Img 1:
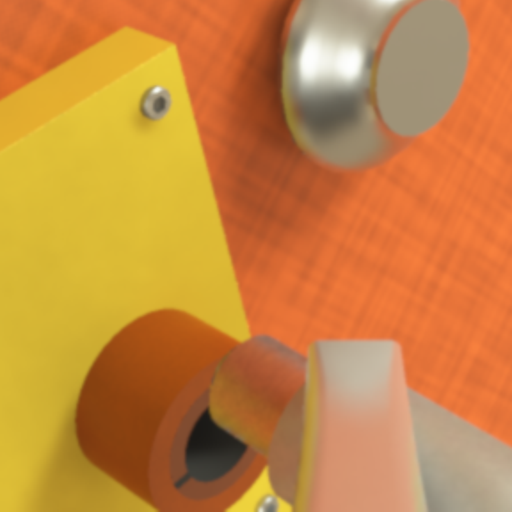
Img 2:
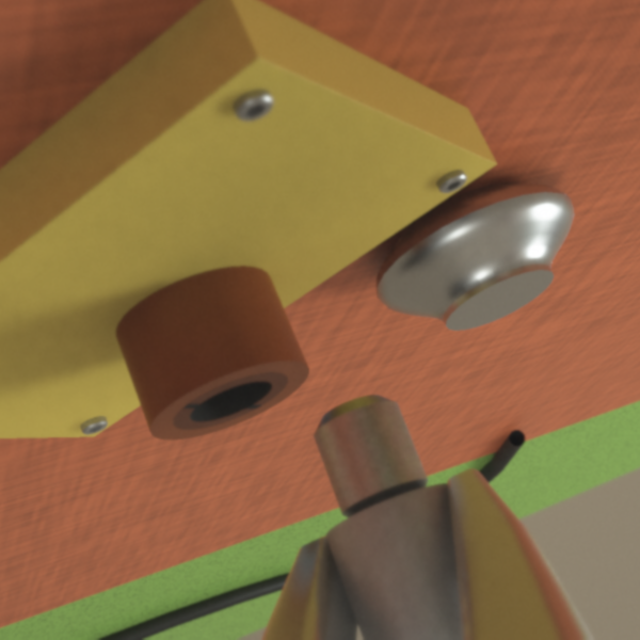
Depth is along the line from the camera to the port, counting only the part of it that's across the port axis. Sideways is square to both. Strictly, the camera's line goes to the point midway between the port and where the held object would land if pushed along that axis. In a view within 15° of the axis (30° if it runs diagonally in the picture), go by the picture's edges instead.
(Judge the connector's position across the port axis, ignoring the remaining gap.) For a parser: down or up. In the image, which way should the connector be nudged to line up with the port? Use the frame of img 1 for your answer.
down

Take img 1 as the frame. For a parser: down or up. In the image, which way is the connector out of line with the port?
up

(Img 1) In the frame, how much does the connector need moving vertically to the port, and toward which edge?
7.3 mm, toward the bottom edge

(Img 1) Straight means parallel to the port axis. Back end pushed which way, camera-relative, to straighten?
Toward the camera.

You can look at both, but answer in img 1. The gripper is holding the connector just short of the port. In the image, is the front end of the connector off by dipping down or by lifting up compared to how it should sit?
up

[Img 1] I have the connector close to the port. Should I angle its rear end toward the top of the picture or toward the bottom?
Top

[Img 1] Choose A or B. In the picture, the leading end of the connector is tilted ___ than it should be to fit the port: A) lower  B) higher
B

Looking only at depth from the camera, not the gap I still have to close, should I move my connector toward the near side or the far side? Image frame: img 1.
Toward the far side.

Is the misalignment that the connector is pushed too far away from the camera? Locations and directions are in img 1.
No

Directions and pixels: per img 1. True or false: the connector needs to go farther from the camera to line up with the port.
True
